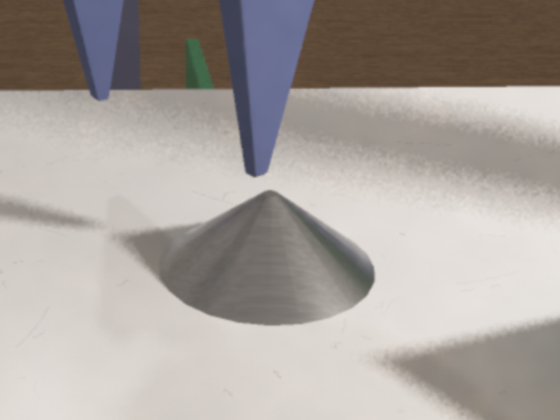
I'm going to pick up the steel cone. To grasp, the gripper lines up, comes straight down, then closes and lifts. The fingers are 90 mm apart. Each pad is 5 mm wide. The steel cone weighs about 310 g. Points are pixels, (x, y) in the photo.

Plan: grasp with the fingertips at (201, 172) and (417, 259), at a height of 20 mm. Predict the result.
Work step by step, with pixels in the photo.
Way in: clear.
The fingers overlap it by 5 mm from their tips.
They meet a corner or a slope.
That's too steep for friction to hold.
Answer: It slips out of the fingers as they lift.
